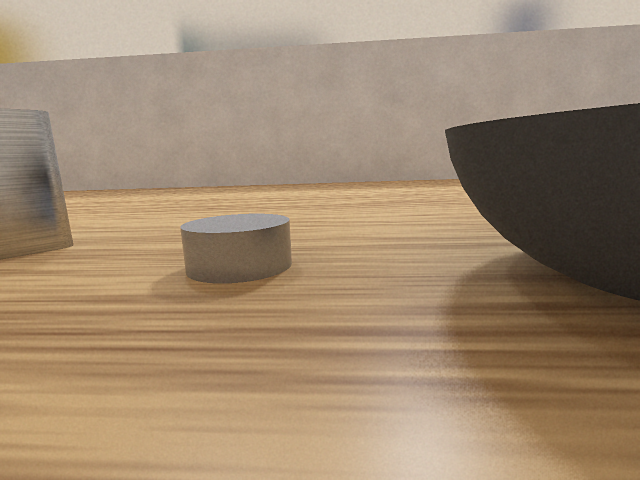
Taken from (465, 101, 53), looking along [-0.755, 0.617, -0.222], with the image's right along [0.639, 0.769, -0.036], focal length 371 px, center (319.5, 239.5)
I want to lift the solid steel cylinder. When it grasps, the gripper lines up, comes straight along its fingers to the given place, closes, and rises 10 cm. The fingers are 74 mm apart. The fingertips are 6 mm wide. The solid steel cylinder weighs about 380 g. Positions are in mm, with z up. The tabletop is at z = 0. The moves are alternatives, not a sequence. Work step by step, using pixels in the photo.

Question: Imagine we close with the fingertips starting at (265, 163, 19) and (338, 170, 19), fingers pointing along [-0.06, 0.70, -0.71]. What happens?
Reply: Open fingertips: (170, 227) and (251, 247)
Their height above the table: 19 mm
Way in: clear.
The fingers overlap it by 8 mm from their tips.
They meet a corner or a slope.
That's too steep for friction to hold.
Answer: It slips out as the fingers close.

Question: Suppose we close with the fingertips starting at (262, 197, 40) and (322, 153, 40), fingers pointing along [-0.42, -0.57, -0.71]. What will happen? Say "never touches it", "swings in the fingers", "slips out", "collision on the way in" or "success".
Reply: Open fingertips: (225, 183) and (188, 196)
Their height above the table: 40 mm
Way in: clear.
Between the pads: nothing. They close 21 mm to the side of it.
Answer: never touches it
